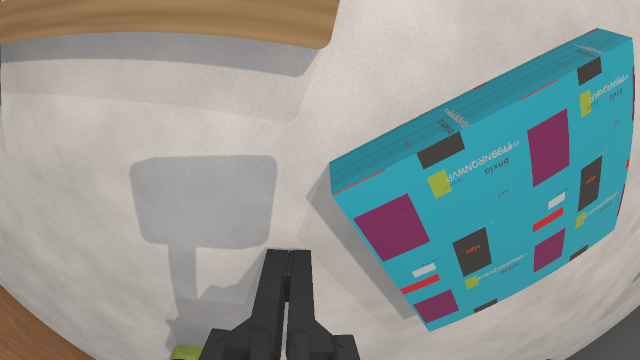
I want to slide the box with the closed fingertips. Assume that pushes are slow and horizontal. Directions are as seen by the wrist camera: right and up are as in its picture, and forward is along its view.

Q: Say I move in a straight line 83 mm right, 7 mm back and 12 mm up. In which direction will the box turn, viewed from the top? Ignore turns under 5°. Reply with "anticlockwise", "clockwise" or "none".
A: anticlockwise

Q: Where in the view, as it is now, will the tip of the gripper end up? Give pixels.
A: [458, 240]
